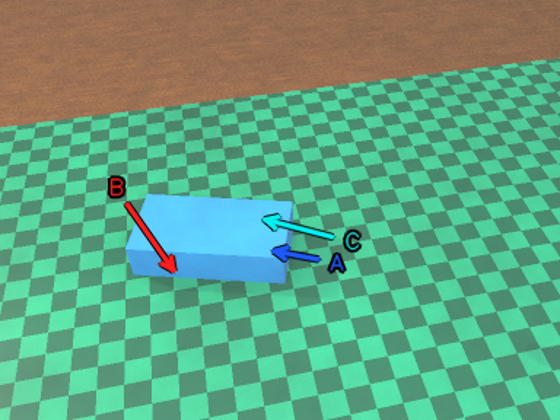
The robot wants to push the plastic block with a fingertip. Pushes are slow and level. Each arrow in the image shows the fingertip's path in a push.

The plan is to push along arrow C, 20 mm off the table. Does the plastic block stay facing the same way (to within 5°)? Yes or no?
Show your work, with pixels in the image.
The push goes from (332, 236) to (265, 219).
In the image, it goes mostly left.
The center of mass is at (214, 237). Projected to the push's height, it's at (213, 230).
The push's line passes above the center of mass.
Pushing left, above the center of mass, turns it counterclockwise.
Answer: No
